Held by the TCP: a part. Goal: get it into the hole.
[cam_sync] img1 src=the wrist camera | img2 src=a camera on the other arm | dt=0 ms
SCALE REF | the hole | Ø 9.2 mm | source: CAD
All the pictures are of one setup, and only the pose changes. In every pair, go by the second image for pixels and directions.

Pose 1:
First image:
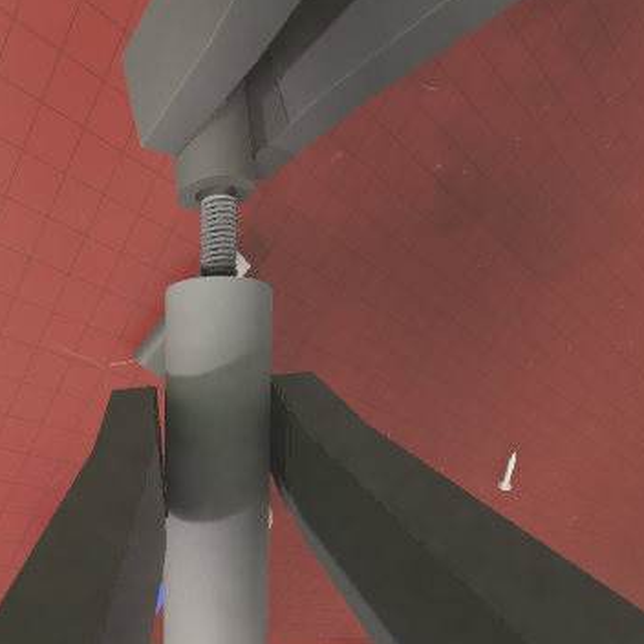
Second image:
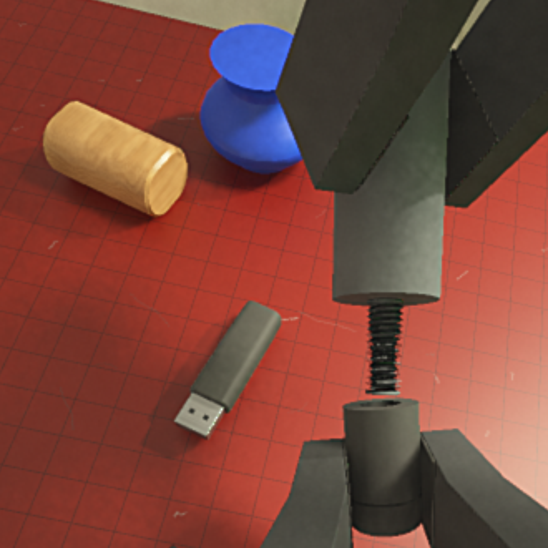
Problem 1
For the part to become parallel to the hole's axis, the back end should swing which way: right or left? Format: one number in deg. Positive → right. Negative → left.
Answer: -4

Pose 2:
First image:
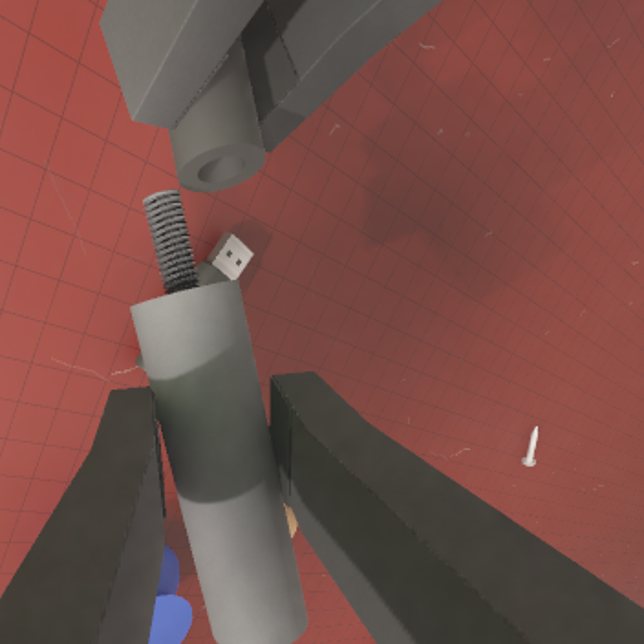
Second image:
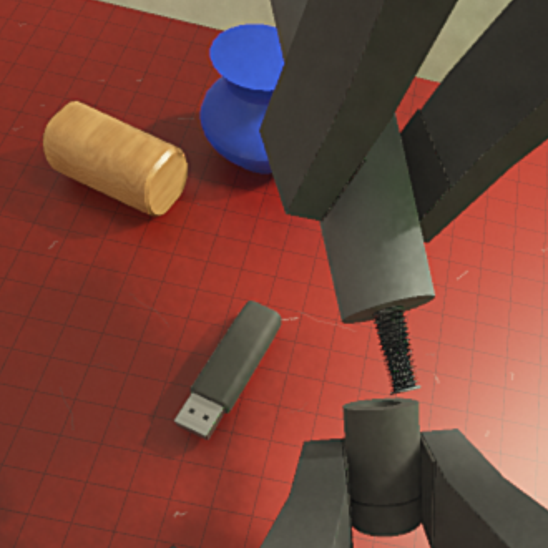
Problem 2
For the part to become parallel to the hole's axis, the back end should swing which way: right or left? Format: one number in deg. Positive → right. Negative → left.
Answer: 10
